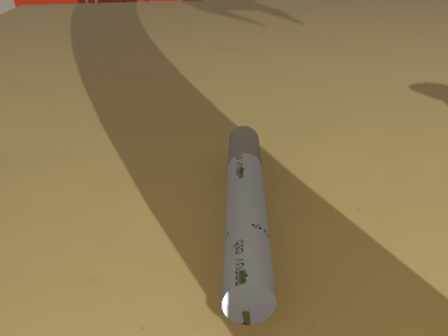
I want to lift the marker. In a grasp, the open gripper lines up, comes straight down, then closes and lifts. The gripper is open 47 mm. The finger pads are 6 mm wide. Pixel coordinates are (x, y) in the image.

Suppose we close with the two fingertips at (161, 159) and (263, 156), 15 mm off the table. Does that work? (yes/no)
no
